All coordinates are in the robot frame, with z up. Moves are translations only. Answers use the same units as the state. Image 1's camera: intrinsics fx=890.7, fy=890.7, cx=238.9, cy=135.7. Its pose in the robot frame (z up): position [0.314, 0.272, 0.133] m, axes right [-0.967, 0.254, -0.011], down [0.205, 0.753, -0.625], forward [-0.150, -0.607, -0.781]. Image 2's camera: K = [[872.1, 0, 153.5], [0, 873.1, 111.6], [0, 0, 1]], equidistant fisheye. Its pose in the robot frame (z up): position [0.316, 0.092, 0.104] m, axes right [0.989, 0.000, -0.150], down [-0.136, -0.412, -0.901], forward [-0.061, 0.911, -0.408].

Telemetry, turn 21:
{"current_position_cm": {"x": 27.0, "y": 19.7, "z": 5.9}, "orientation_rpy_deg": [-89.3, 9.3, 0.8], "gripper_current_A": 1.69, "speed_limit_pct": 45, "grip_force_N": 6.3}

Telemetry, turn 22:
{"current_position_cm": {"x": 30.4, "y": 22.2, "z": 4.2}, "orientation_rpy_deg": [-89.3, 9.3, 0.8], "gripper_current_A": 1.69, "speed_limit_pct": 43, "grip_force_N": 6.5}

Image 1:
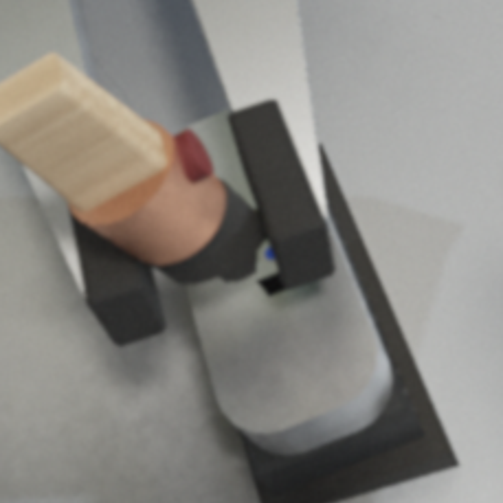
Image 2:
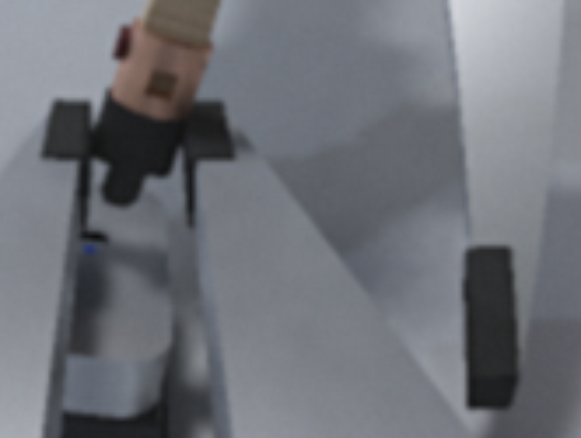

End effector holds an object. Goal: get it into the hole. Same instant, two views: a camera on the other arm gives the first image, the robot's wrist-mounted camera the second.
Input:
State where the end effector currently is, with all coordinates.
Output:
{"x": 30.4, "y": 22.2, "z": 4.2}
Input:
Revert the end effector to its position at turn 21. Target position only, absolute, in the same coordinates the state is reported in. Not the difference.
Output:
{"x": 27.0, "y": 19.7, "z": 5.9}
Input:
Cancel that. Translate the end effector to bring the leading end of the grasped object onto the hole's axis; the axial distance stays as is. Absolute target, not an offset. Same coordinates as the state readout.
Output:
{"x": 30.1, "y": 22.2, "z": 4.3}
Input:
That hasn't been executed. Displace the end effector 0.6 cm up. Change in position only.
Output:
{"x": 0.0, "y": 0.0, "z": 0.6}
